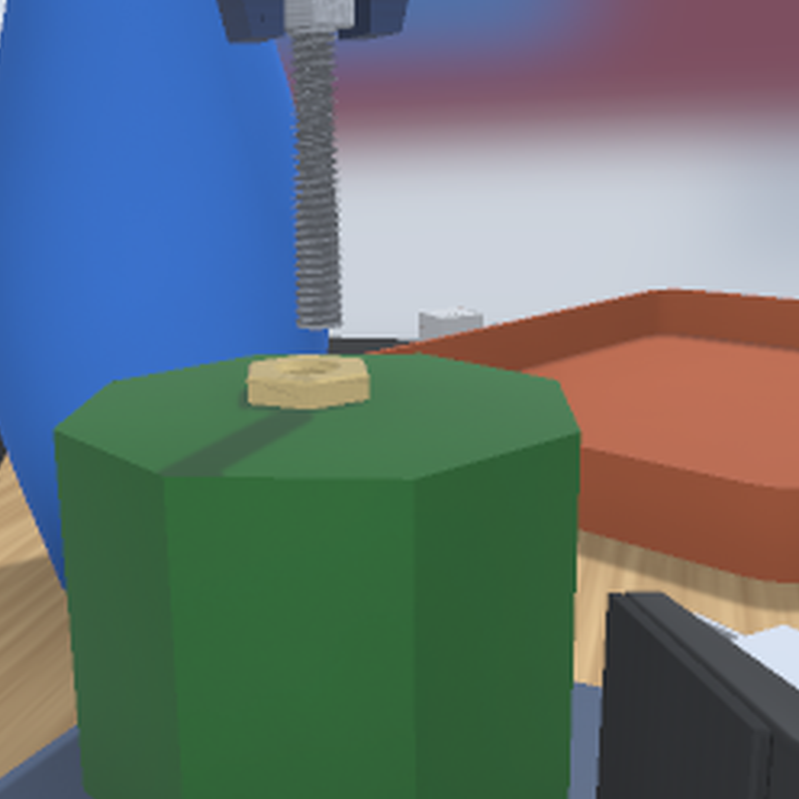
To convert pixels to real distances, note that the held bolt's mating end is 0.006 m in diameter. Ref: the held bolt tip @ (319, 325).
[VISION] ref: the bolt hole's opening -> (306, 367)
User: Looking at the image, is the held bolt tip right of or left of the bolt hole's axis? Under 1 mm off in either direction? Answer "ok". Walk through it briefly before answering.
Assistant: Tip at (319, 325), bolt hole at (306, 367)
Gap along the axis ≈ 6.1 mm
Pushed straight in, it lands at (320, 374)
Its miss has a component of 13.7 px right
Scale that way ≈ 8.0 px/mm
Offset = 13.7 / 8.0 = 1.7 mm
Final answer: Right
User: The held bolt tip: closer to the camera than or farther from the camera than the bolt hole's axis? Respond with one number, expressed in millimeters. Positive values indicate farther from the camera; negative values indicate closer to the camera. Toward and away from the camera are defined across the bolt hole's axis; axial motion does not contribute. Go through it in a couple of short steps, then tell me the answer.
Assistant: Tip at (319, 325), bolt hole at (306, 367)
Gap along the axis ≈ 6.1 mm
Pushed straight in, it lands at (320, 374)
Its miss has a component of 7.7 px closer to the camera
Scale that way ≈ 1.71 px/mm
Offset = 7.7 / 1.71 = 4.5 mm
Final answer: -4.5
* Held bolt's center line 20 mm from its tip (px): (315, 158)
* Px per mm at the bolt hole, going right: 7.9
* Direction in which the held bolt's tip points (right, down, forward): [0.05, 0.97, 0.24]
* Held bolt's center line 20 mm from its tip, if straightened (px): (315, 158)
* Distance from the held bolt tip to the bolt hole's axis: 4.8 mm
